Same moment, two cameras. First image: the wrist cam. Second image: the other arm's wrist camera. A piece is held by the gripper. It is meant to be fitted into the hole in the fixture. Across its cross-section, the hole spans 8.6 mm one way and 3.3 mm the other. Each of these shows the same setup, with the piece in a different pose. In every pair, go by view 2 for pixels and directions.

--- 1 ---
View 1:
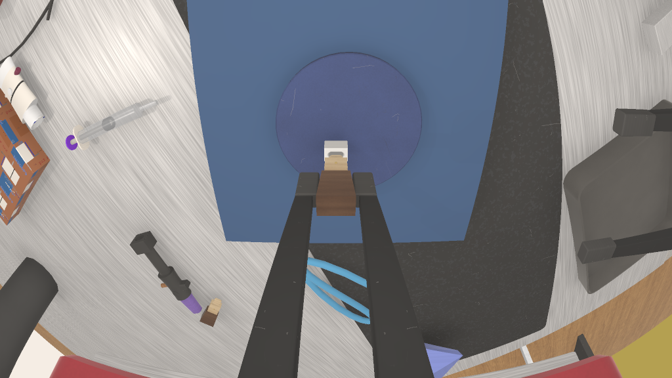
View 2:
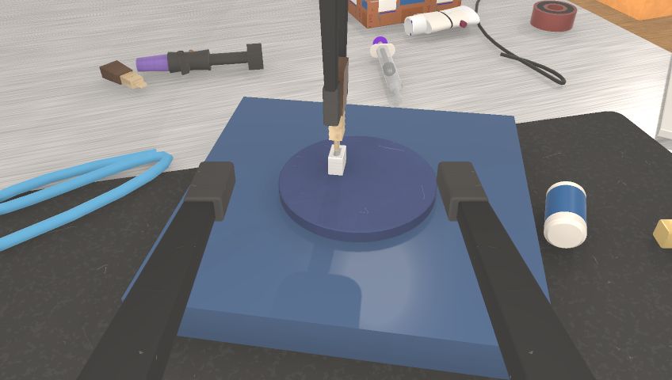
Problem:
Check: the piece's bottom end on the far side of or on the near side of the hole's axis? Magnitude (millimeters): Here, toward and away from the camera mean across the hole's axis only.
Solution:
0.0 mm
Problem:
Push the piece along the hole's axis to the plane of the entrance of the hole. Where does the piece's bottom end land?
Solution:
[337, 151]

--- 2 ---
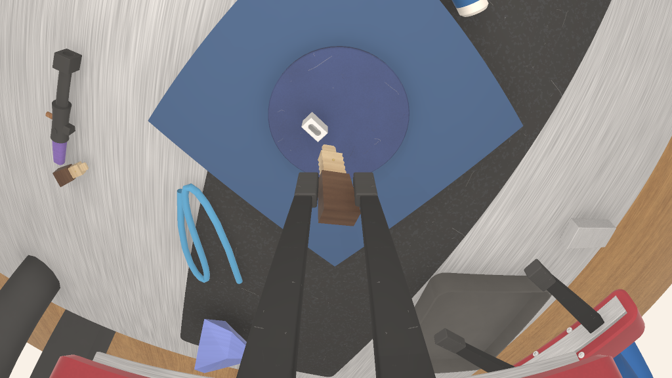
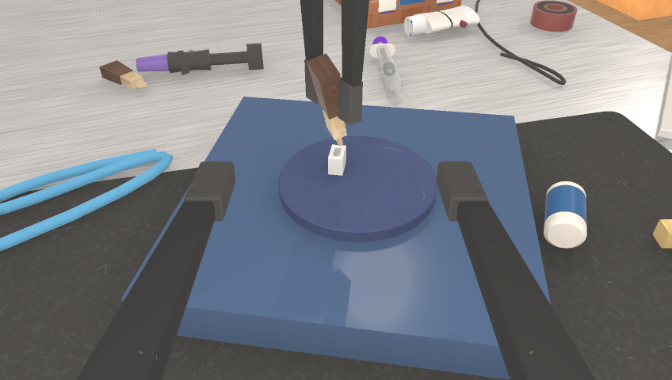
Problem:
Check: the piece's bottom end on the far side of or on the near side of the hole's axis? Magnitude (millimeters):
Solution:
9.2 mm to the near side
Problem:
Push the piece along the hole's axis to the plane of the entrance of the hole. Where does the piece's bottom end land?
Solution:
[339, 161]

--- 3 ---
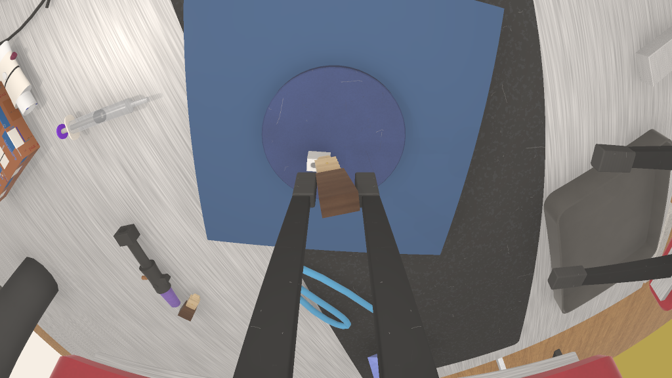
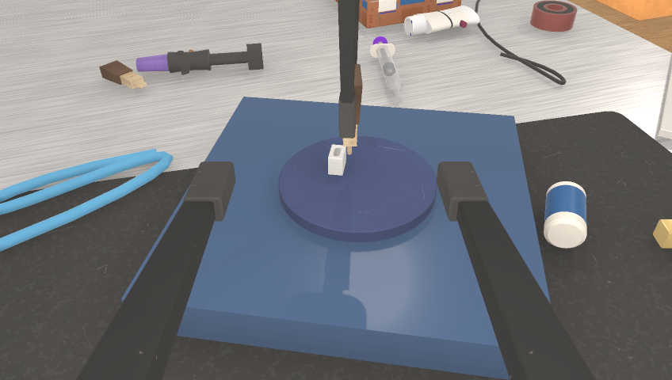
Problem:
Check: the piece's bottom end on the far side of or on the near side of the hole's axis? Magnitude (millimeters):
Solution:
3.9 mm to the near side
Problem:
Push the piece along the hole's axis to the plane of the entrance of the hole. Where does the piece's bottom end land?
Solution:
[349, 155]
